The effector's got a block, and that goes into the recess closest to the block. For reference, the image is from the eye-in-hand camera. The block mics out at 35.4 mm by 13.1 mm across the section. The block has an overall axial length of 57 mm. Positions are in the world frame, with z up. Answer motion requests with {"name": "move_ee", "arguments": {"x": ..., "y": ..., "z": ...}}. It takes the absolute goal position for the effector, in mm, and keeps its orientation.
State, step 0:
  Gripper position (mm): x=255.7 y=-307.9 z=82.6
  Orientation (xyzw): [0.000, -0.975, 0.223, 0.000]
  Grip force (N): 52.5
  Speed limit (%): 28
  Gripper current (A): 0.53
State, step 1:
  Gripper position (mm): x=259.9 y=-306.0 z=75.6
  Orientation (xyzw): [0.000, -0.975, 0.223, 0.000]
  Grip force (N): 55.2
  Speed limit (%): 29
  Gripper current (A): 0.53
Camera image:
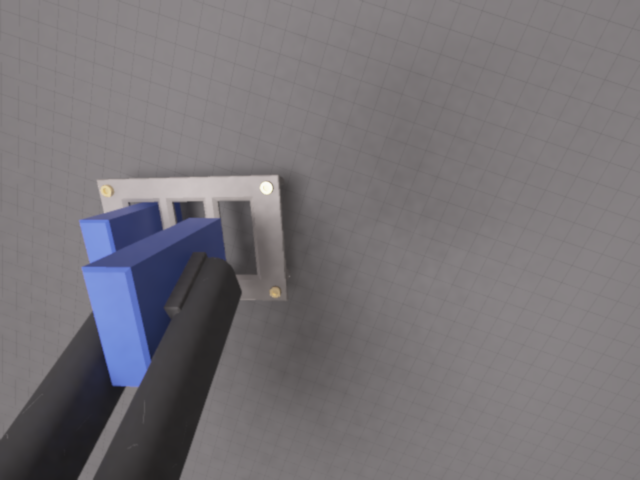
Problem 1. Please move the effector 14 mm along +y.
{"name": "move_ee", "arguments": {"x": 259.9, "y": -292.0, "z": 75.6}}

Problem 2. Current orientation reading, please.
[0.000, -0.975, 0.223, 0.000]
